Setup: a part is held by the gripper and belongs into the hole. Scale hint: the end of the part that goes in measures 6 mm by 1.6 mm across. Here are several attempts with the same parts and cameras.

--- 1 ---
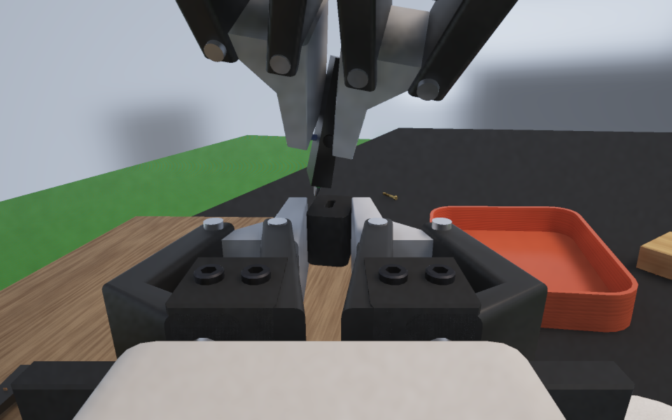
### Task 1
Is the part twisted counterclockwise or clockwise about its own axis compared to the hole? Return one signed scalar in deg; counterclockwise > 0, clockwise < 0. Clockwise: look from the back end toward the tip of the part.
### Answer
18
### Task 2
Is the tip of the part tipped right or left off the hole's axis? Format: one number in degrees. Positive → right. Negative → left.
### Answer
-11
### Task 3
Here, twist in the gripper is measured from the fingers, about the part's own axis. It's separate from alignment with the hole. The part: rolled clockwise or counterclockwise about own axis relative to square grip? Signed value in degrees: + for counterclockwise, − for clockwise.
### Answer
17
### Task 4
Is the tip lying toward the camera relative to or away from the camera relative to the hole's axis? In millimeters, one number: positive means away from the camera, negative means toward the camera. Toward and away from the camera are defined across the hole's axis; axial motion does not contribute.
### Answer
1.9
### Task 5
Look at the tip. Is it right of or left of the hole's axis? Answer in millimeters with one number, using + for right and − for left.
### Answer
-4.5
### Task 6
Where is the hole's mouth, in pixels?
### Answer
x=330, y=203

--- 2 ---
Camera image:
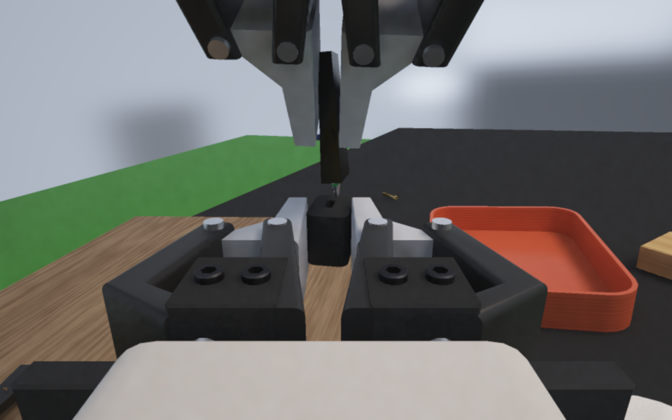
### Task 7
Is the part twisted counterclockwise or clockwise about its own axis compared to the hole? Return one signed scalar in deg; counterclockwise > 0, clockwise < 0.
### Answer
-1
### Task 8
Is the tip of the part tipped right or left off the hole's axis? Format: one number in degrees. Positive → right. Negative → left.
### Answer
3
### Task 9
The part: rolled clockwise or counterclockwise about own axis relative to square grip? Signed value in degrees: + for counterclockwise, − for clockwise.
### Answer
-8
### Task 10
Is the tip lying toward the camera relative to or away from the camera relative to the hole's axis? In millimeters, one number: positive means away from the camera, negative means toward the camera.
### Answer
-1.0
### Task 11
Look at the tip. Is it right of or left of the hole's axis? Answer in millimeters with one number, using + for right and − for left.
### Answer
2.2
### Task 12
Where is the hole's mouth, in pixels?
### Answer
x=330, y=203

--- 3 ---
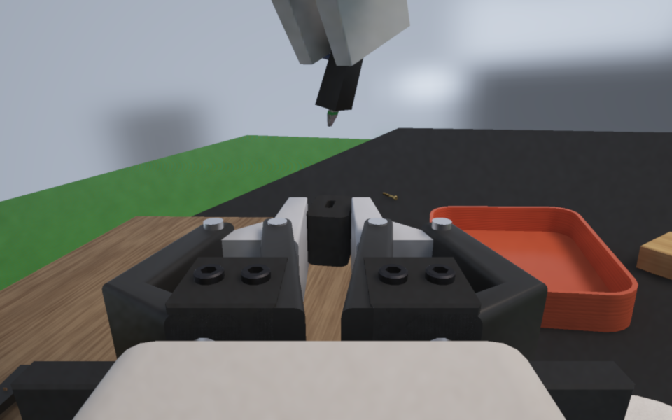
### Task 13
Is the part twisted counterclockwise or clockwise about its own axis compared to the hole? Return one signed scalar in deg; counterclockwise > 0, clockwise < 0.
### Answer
-11
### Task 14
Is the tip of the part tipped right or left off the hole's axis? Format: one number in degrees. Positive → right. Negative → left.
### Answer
-15
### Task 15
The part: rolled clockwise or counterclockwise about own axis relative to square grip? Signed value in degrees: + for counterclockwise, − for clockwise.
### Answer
30
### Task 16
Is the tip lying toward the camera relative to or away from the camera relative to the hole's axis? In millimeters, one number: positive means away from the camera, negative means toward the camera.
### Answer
-1.4
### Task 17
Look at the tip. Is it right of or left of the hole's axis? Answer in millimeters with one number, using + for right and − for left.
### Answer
0.1
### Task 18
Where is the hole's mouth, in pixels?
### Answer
x=330, y=203

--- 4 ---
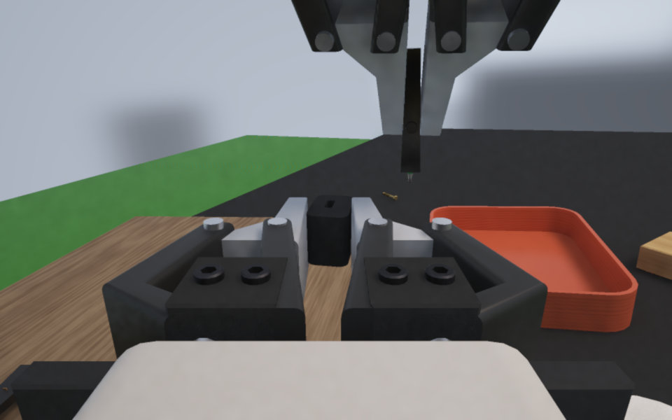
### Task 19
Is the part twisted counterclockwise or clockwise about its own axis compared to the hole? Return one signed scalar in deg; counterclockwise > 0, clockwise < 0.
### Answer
0
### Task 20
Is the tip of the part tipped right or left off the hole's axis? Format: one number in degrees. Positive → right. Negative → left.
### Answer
2
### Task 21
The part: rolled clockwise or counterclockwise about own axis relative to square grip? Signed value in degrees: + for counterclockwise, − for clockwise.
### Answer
0
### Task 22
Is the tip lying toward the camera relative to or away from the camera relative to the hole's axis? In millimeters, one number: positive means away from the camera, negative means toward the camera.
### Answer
12.4
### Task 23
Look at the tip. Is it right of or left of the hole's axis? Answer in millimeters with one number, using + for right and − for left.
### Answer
25.3
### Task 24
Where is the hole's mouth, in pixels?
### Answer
x=330, y=203

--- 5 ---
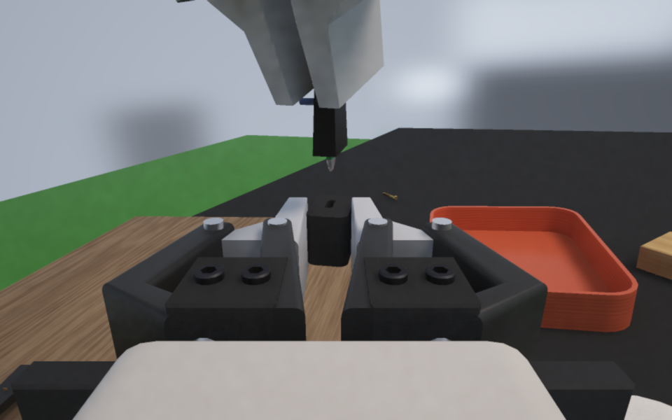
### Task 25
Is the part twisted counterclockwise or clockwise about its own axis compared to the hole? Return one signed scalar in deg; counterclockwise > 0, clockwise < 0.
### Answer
-4
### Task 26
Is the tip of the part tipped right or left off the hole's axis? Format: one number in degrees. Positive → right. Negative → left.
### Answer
0
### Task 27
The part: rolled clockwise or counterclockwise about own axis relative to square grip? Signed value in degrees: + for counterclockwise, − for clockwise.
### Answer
21
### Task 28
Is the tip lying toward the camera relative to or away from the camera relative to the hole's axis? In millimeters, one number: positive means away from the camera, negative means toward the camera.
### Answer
-12.0
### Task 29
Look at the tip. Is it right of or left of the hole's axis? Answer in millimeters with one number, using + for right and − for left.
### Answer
0.5
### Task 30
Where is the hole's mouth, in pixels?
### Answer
x=330, y=203

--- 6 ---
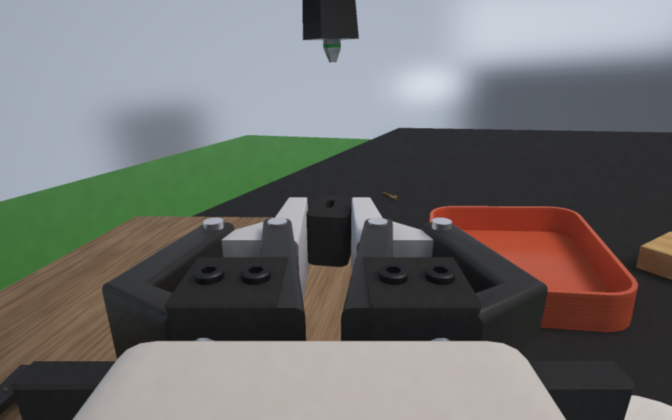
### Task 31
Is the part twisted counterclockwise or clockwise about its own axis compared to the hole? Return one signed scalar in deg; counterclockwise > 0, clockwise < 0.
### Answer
-29
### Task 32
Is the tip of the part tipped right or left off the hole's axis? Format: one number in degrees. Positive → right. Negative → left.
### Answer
3
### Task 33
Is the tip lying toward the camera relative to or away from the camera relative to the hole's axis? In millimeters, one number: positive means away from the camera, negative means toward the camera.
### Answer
-8.4
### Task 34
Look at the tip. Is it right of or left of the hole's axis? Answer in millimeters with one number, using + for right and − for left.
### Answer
1.2
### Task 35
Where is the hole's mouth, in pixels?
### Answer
x=330, y=203

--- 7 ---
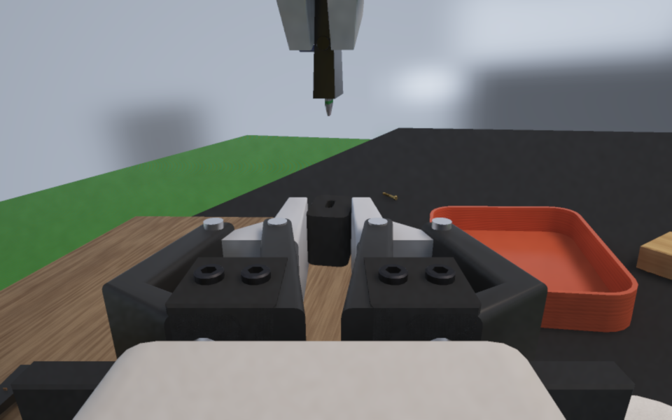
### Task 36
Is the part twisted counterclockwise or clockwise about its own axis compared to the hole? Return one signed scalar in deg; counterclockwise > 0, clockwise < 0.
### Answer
0
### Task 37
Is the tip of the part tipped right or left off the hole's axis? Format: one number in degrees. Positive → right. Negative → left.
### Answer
0
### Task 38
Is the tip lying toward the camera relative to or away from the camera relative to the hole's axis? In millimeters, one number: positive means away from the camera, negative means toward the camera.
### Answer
0.0
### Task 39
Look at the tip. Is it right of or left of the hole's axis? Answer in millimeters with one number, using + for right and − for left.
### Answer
0.0
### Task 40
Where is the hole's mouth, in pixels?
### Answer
x=330, y=203

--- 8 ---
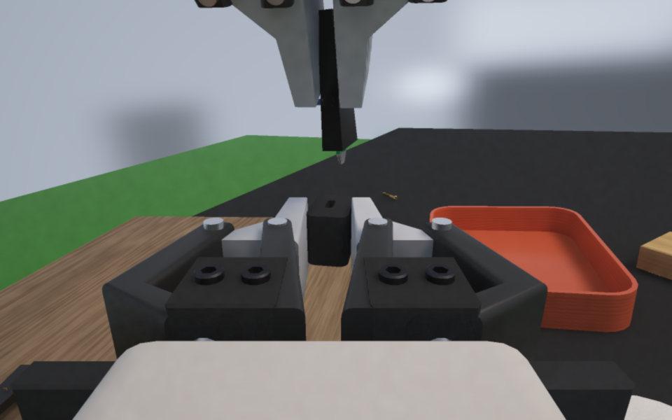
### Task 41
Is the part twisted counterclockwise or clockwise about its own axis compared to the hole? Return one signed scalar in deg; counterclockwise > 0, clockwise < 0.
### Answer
-9
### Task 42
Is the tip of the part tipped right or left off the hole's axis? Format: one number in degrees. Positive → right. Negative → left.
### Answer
4
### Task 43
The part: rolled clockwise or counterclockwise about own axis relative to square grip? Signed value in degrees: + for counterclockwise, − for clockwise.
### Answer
-9
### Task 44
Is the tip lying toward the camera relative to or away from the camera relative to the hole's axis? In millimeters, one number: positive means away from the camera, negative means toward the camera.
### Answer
-1.1
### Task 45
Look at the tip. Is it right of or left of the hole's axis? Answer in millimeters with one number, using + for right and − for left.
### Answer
3.7
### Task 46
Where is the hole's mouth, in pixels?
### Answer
x=330, y=203
